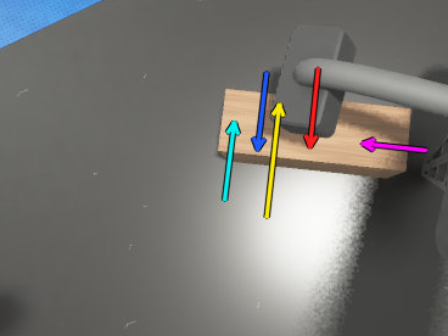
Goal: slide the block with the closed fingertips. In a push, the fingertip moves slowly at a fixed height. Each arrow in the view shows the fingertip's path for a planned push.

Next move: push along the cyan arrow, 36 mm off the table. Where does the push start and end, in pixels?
From (224, 199) to (234, 122)

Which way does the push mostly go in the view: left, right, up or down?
up

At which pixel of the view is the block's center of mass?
(312, 137)

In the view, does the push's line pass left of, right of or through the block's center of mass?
Left of it

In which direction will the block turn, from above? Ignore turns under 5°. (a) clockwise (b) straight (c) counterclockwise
a
